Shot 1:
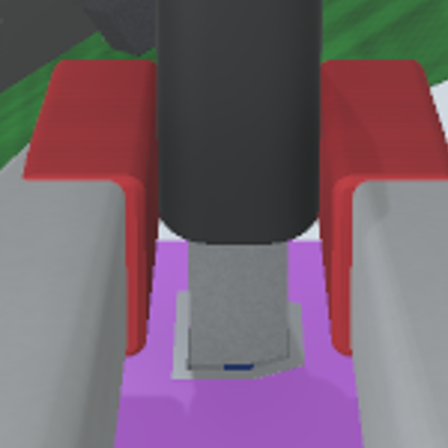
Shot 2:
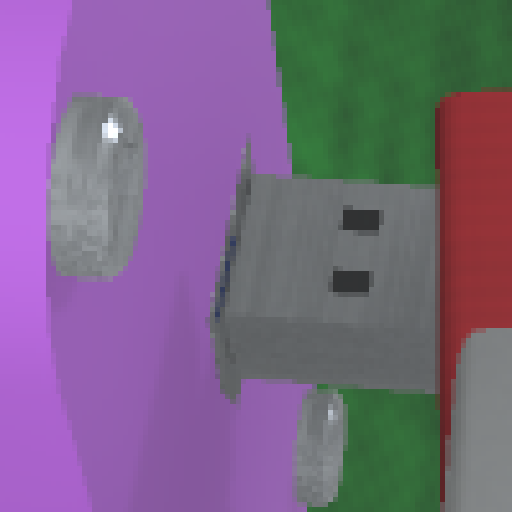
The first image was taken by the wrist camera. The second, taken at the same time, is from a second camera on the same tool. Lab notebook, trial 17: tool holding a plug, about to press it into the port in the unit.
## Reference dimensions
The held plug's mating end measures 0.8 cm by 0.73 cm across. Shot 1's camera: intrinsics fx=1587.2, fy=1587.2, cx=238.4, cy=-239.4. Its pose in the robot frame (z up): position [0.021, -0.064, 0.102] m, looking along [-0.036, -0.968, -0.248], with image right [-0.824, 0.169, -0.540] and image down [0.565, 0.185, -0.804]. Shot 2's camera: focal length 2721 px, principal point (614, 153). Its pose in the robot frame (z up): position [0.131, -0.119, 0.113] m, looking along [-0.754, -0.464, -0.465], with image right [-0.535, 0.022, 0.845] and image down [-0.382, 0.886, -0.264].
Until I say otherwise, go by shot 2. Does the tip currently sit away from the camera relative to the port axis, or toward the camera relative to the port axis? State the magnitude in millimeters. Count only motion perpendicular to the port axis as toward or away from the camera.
0.0 mm
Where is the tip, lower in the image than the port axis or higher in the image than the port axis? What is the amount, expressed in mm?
0.0 mm
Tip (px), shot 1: (238, 332)
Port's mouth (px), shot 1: (238, 334)
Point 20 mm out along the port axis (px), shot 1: (238, 101)
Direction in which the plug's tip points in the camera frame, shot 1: [0.00, 0.96, 0.29]
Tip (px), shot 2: (241, 286)
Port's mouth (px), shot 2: (238, 286)
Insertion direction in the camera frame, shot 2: [-1.00, -0.08, 0.04]
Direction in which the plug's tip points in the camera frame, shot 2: [-1.00, -0.08, 0.04]
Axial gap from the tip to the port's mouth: 0.2 mm
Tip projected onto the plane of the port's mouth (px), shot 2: (238, 286)
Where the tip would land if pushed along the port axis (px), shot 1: (238, 334)
